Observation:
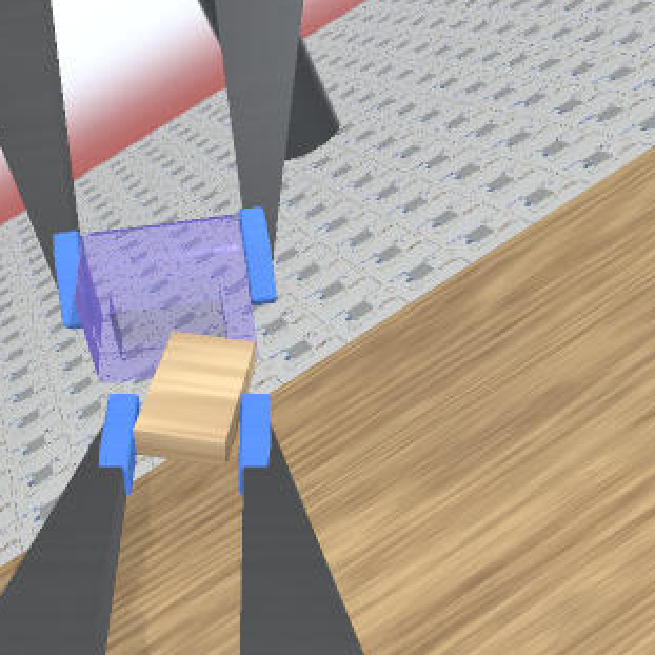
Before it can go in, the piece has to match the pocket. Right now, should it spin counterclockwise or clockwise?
counterclockwise
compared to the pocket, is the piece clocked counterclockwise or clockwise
clockwise
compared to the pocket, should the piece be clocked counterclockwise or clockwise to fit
counterclockwise
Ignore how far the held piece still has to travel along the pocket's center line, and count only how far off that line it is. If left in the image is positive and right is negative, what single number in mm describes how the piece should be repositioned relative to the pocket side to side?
+9.1 mm
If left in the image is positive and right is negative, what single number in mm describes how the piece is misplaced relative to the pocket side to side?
-9.1 mm
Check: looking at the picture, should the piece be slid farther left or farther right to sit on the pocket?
Farther left
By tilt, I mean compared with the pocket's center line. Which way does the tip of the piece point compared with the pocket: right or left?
Right
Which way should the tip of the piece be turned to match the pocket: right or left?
Left
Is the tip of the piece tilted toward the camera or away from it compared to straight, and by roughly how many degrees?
Toward the camera, 3°
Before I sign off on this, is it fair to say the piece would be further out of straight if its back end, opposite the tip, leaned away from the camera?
Yes
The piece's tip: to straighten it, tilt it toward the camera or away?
Away, by 3°.
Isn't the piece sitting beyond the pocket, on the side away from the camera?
Yes
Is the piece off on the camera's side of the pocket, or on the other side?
the other side
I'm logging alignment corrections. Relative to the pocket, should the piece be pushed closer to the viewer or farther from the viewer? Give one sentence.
It should be pushed closer to the viewer.
